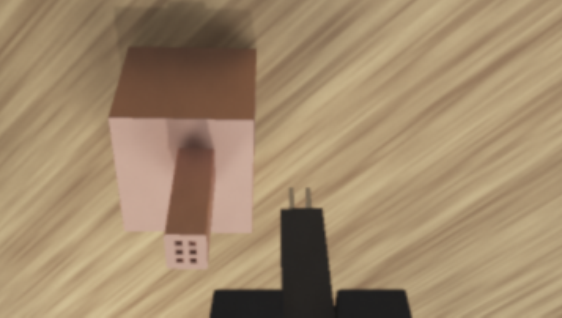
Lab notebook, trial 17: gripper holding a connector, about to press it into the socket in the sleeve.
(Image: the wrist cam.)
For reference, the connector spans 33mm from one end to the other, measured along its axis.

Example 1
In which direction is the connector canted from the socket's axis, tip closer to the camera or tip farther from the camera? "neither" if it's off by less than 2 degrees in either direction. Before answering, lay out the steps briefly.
If it were straight, the connector would be seen about 53° from end-on
It's seen about 41° from end-on
Its tail end leans 53 - 41 = 12° closer to the camera, so its tip points farther from the camera
Answer: Farther
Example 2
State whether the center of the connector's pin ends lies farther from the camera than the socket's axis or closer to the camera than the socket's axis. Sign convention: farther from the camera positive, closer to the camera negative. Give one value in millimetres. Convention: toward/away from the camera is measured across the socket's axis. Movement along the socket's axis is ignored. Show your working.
Tip at (299, 203), socket at (186, 252)
Gap along the axis ≈ 8.3 mm
Pushed straight in, it lands at (297, 159)
Its miss has a component of 96.6 px closer to the camera
Scale that way ≈ 3.7 px/mm
Offset = 96.6 / 3.7 = 26.1 mm
Answer: -26.1
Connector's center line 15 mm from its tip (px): (304, 283)
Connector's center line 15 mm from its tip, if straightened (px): (302, 299)
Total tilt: 12 degrees
